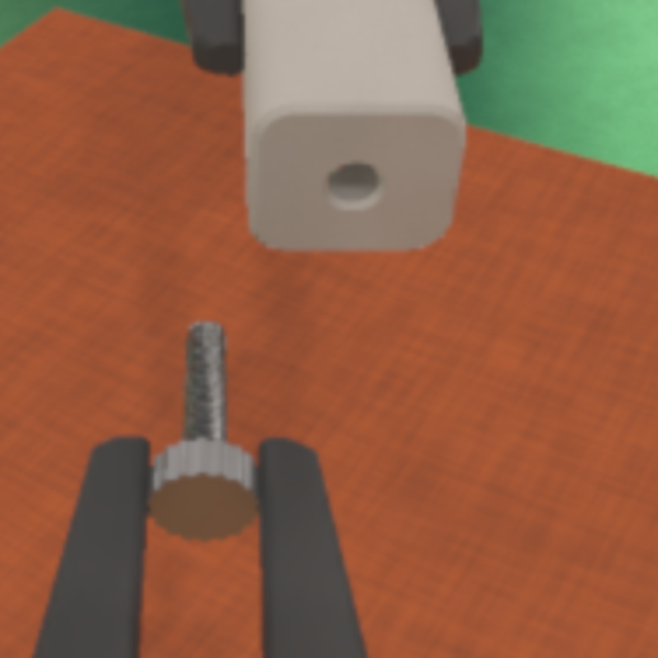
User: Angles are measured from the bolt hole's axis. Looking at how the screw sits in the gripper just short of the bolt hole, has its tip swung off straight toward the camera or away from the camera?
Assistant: Its tip has swung 4.5° away from the camera.
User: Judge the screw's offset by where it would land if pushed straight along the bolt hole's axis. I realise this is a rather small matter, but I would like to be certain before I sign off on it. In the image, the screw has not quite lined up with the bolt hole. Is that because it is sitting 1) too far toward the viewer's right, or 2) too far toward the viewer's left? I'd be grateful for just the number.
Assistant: 2
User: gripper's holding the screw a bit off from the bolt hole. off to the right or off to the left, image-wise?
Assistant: to the left
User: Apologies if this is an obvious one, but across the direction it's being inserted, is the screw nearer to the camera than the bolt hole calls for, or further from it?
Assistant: further
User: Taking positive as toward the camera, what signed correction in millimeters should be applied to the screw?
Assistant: +21.3 mm
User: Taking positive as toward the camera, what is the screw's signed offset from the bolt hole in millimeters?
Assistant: -21.3 mm
